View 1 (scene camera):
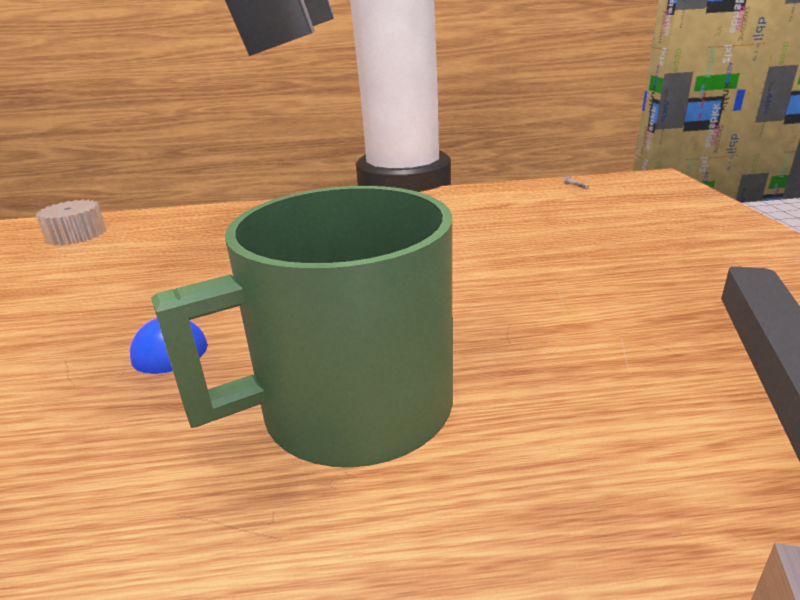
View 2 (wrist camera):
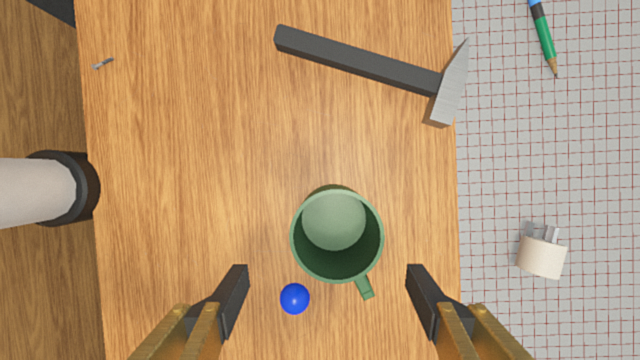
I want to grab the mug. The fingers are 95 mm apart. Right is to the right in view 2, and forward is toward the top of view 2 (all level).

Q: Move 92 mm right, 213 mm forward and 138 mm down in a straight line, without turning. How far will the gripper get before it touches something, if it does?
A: About 233 mm
